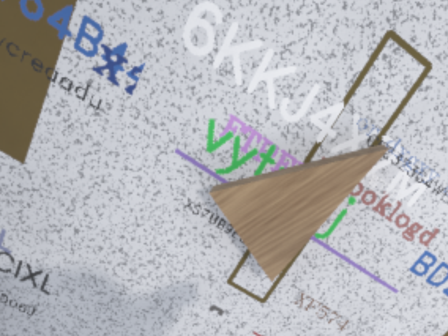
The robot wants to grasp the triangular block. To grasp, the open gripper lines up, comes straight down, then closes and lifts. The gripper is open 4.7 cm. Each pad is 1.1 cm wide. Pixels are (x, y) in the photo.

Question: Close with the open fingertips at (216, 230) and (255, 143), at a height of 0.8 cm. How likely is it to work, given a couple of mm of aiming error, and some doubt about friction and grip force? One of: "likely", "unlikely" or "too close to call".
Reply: too close to call
